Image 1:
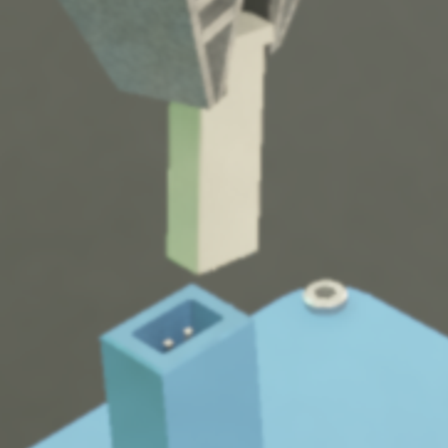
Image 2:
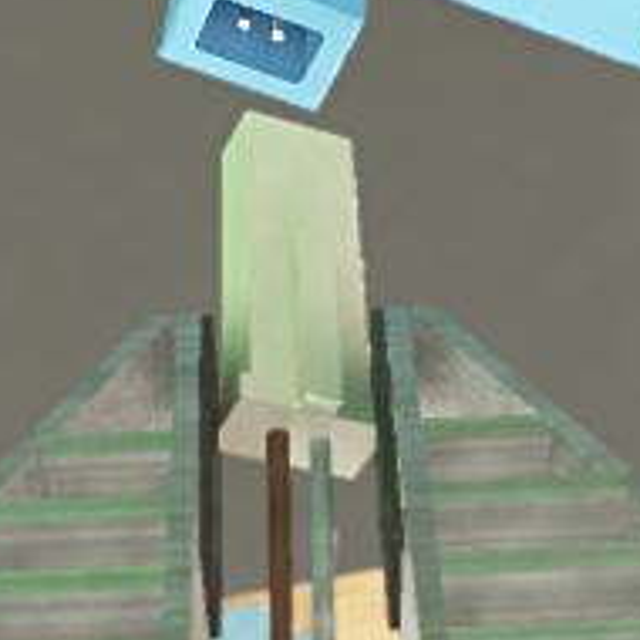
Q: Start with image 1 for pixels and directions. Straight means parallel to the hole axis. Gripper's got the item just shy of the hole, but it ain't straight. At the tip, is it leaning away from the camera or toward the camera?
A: Toward
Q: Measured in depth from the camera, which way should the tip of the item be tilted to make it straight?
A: Away from the camera
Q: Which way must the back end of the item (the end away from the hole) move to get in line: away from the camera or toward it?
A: Toward it
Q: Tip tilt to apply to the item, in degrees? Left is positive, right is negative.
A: -5°
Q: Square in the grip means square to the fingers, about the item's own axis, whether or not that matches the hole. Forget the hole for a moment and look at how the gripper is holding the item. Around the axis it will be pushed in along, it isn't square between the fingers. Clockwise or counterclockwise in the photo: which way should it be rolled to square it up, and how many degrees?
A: counterclockwise, 24 degrees
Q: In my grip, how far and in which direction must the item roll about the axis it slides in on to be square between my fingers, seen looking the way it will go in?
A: 24° counterclockwise
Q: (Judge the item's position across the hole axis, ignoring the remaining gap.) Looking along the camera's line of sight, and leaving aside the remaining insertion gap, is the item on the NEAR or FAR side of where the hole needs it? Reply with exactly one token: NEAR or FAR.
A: FAR
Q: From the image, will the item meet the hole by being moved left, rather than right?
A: Yes
